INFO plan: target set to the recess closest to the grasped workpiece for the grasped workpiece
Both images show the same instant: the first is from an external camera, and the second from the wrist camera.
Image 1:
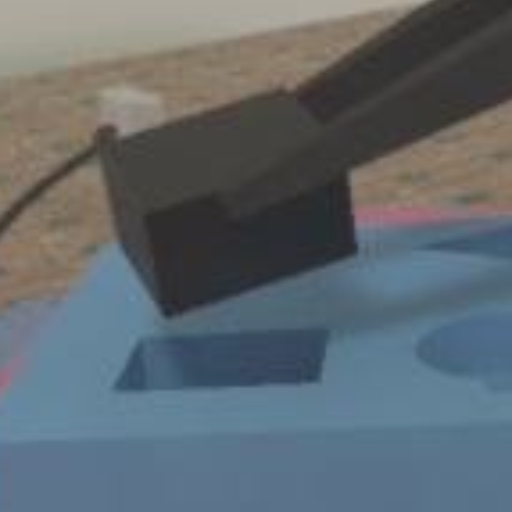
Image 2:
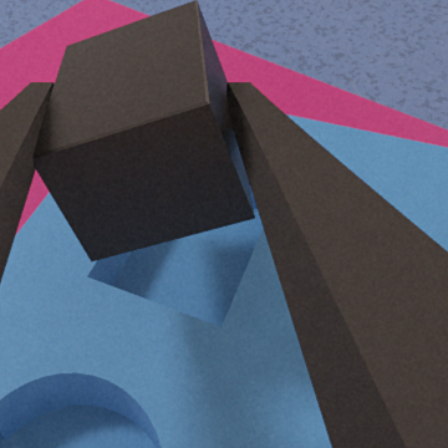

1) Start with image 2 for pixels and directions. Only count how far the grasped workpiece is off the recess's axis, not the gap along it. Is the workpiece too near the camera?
Yes

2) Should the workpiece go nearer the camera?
No

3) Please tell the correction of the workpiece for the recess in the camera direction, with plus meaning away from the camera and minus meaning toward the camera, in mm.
+4.8 mm

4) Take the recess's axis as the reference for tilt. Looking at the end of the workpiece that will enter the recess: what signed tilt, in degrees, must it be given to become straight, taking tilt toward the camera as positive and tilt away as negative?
-8°

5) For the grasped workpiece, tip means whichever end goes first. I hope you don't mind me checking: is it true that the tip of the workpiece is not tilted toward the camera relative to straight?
No

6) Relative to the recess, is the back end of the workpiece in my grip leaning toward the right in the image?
No

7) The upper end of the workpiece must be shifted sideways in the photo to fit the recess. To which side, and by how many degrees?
Right, 14°

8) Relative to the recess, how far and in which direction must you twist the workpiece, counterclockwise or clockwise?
Twist it 27° clockwise.

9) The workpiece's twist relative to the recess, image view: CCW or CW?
CCW

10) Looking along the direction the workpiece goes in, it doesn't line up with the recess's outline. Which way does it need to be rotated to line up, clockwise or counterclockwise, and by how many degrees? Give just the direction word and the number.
clockwise 27

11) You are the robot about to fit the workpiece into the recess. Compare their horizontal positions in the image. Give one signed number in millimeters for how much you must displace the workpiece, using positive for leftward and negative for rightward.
-3.0 mm
